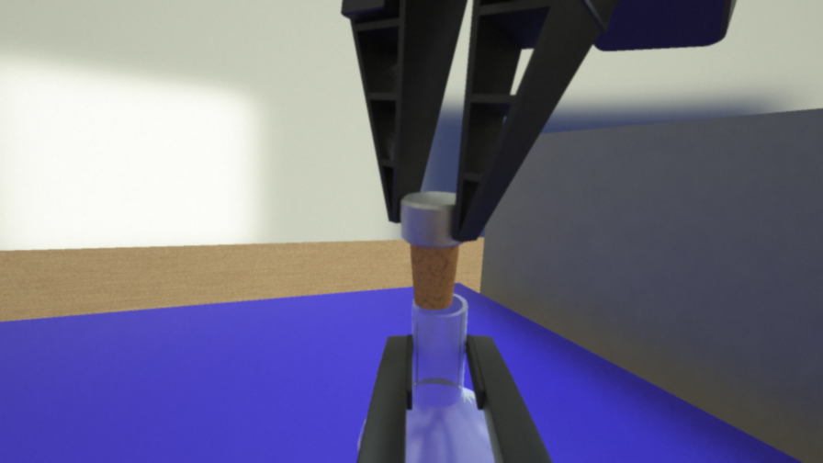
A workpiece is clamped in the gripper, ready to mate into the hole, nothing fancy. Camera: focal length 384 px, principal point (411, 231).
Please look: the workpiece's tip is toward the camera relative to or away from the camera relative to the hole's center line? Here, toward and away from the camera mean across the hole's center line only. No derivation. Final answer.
Toward

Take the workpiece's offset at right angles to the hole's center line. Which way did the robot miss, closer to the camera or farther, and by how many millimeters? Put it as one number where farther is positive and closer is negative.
-3 mm

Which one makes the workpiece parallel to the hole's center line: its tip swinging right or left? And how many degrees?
0 deg

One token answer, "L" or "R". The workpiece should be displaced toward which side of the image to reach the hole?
R

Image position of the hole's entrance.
(439, 303)

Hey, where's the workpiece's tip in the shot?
(433, 300)

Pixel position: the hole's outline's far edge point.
(440, 293)

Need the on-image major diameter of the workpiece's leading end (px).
38 px

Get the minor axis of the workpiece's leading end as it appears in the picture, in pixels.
18 px

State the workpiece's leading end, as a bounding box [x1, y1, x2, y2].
[414, 292, 451, 310]

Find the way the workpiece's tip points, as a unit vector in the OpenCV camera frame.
[-0.01, 0.95, 0.30]

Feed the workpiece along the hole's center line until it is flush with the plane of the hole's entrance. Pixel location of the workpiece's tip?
(432, 306)
